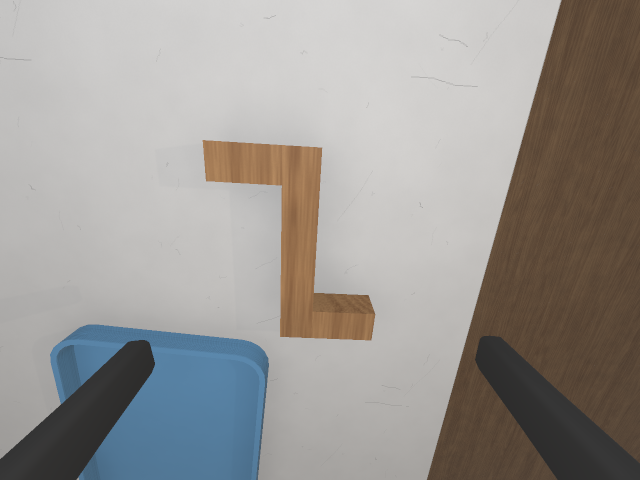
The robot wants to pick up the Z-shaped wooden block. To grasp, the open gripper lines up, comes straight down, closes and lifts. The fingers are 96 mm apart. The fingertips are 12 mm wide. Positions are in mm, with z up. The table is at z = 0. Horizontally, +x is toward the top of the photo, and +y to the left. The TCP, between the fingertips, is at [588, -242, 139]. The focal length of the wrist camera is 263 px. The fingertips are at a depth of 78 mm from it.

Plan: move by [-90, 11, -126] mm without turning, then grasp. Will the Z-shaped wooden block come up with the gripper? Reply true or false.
false

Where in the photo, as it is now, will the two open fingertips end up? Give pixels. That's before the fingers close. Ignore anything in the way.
[247, 330] and [359, 328]

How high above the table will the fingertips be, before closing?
12 mm
